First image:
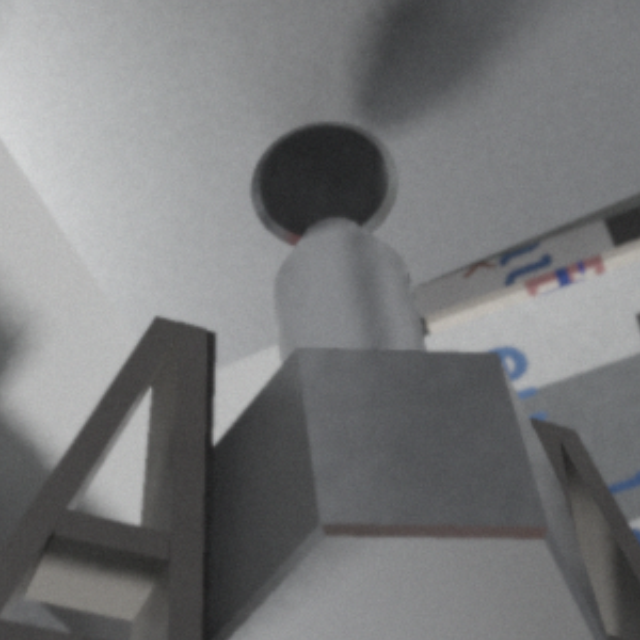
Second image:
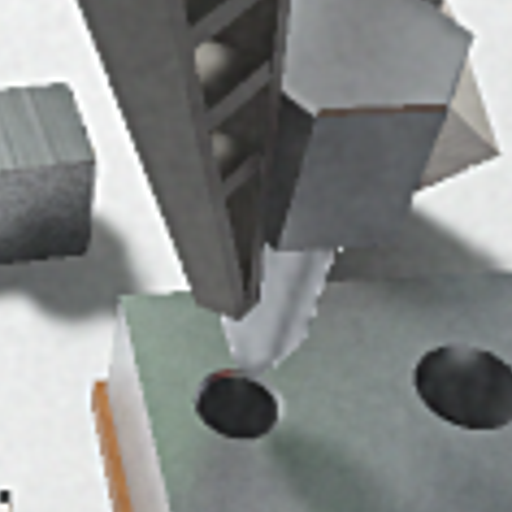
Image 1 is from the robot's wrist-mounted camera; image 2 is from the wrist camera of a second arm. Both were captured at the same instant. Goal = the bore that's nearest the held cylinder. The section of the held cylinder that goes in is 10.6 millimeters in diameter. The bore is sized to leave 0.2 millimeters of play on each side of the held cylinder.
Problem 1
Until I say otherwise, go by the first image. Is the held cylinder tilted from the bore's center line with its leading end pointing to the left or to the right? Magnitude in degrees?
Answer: 0°

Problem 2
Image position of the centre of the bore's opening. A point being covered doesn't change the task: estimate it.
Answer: (324, 188)

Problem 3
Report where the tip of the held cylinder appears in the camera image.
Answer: (333, 245)

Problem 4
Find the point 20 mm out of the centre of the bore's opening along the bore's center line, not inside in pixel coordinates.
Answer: (349, 328)

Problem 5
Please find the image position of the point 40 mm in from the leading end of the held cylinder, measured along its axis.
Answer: (398, 608)

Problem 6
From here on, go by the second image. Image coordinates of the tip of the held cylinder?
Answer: (253, 358)

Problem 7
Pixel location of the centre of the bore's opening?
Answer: (239, 403)

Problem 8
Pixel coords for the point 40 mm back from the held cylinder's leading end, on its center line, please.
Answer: (338, 80)

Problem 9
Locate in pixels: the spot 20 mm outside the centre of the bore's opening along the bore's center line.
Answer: (272, 295)

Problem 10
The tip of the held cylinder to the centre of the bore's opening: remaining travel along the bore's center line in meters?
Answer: 0.0088 m

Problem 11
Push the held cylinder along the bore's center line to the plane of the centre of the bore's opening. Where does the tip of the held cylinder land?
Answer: (240, 403)

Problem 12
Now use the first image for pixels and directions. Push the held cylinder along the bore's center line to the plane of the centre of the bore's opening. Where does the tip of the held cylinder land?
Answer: (323, 187)

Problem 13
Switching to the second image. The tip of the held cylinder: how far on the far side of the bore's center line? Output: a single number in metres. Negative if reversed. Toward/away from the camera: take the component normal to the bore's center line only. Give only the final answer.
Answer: 0.0001

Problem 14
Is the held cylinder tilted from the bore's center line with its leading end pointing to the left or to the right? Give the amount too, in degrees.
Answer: 0°
